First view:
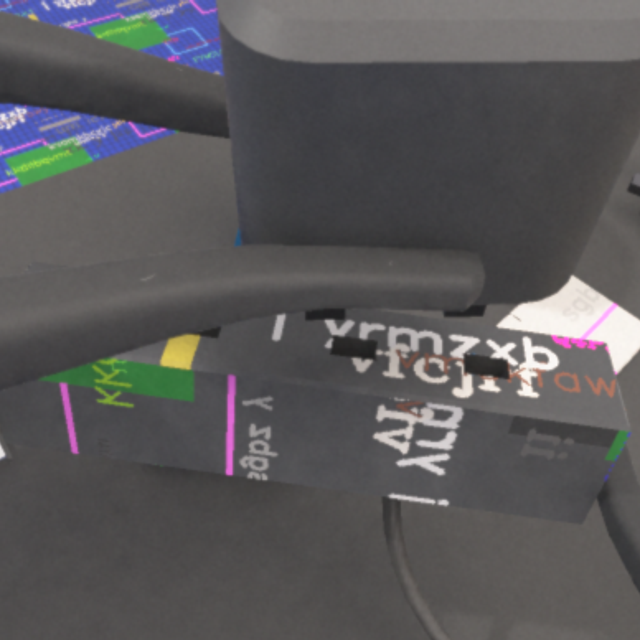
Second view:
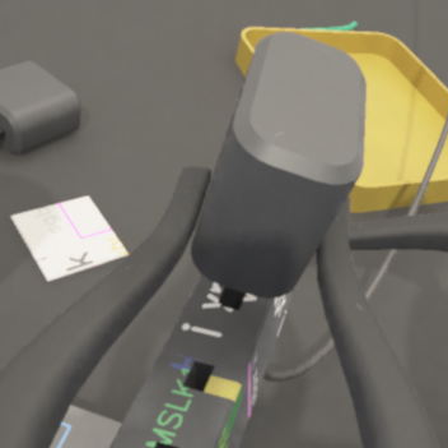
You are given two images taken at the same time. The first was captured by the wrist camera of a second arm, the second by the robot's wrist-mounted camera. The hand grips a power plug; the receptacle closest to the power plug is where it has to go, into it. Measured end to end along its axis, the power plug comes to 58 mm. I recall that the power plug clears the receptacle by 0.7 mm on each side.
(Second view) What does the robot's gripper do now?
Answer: Tilt the power plug's tail end 16.0 deg to the left and 8.2 deg further from the camera, pivoting on its tip. Twist it 9.2 deg clockwise, as seen from its tail end. Move the power plug 3.2 mm to the right and 5.0 mm further from the camera. Then guide it straight in.
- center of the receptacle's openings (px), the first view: (420, 356)
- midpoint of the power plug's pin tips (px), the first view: (393, 310)
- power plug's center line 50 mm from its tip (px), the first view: (441, 27)
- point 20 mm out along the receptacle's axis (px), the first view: (445, 253)
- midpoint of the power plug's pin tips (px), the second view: (234, 264)
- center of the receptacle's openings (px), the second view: (246, 270)
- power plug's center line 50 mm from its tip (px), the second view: (297, 122)
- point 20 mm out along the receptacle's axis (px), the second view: (246, 215)
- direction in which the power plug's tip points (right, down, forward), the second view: [-0.31, 0.64, 0.70]
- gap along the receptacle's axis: 7.5 mm
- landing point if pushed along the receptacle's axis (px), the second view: (235, 283)
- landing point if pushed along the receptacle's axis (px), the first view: (385, 346)
